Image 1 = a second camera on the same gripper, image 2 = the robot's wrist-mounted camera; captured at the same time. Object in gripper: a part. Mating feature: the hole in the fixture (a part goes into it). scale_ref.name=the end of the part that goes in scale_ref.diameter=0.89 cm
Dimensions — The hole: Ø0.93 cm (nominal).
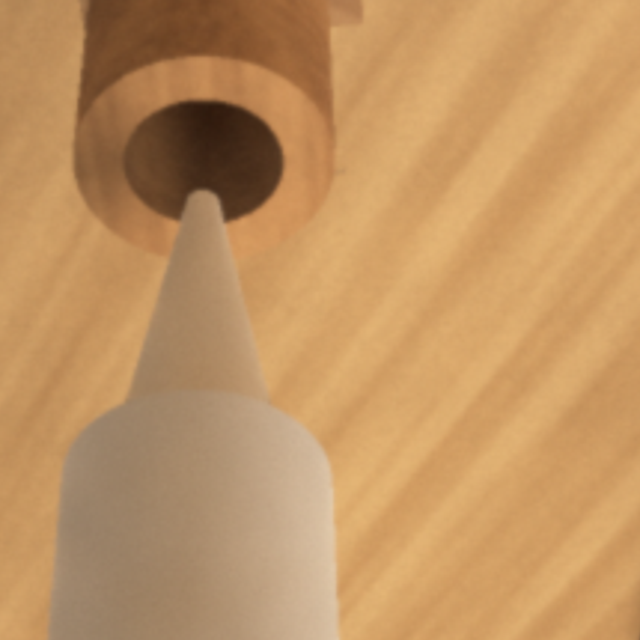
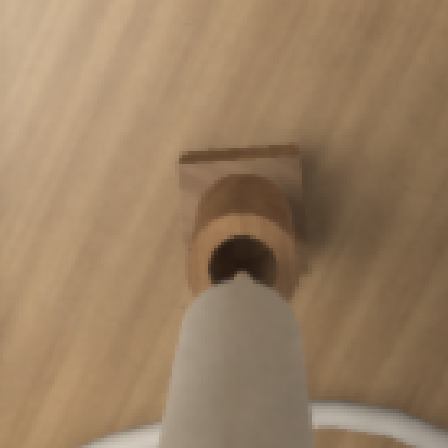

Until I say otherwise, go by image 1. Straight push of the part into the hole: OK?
Yes. It's lined up and straight, so push it straight in.
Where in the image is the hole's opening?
(203, 163)
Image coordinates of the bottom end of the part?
(202, 202)
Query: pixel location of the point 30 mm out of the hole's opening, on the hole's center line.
(191, 562)
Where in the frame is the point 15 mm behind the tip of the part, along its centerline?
(198, 390)
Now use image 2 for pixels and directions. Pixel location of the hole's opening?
(242, 269)
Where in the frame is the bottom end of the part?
(242, 278)
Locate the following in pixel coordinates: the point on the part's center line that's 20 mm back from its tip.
(240, 334)
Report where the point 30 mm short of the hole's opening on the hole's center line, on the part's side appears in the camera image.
(241, 353)
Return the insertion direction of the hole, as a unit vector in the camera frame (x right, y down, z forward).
[0.05, -0.08, 1.00]
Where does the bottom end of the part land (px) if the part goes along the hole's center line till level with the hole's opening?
(242, 270)
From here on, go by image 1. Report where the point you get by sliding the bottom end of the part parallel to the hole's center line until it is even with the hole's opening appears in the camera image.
(203, 161)
